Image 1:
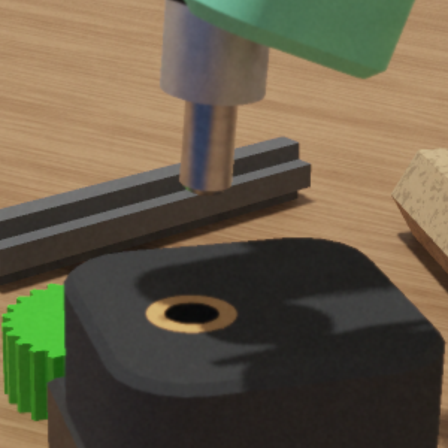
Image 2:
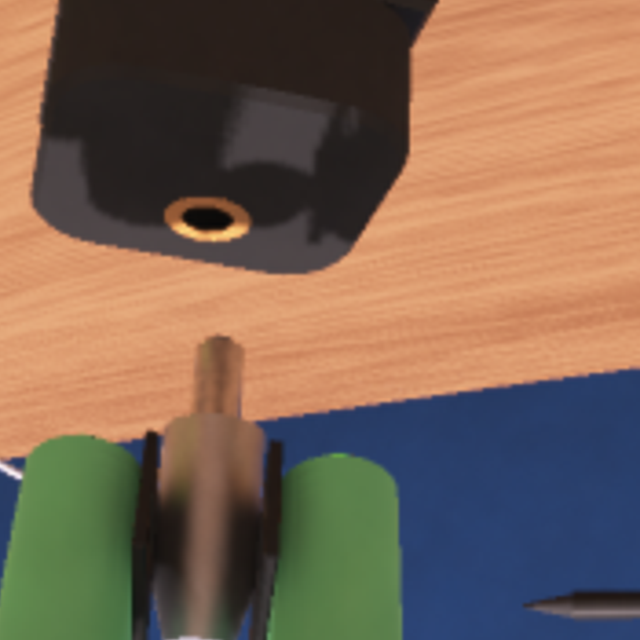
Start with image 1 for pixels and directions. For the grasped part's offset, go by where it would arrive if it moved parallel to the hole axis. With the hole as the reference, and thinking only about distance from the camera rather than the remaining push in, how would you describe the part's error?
Closer to the camera than the target
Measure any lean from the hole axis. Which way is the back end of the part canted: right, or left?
It's canted right.
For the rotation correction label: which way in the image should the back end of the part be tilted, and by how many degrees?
Left, 3°
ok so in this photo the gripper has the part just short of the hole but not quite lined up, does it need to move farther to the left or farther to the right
farther to the left
